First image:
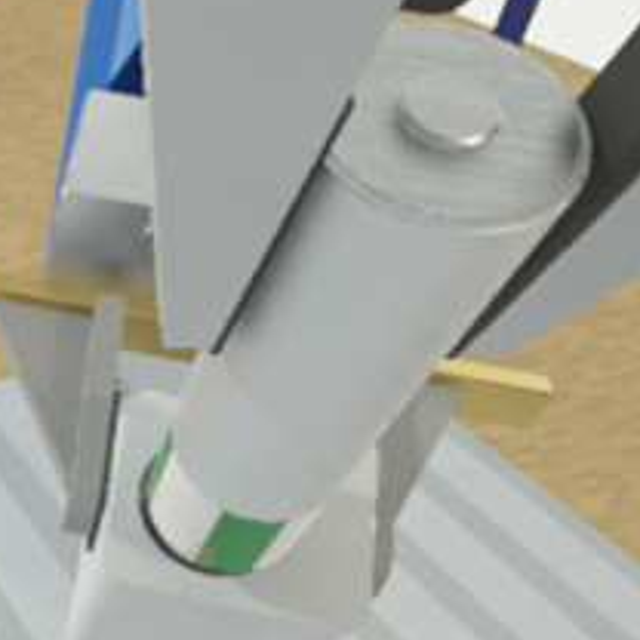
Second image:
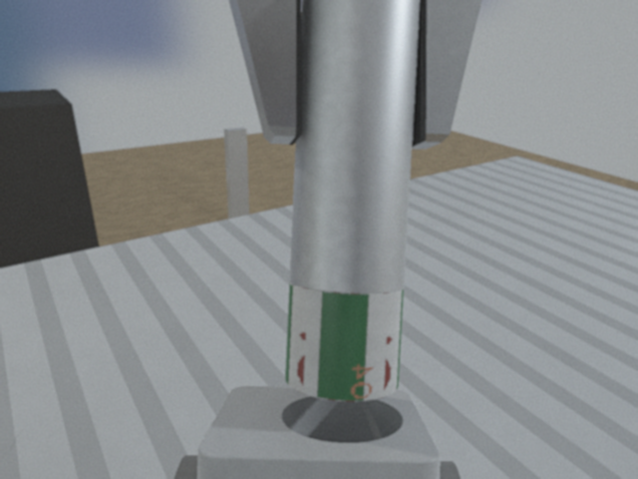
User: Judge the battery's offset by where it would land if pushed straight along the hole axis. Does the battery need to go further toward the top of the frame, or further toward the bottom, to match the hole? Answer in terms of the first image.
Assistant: Further toward the top

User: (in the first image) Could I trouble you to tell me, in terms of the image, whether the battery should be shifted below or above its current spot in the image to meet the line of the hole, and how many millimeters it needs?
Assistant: Above, 1.9 mm

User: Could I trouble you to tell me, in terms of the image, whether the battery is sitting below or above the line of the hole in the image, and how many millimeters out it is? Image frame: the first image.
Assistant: Below, 1.9 mm
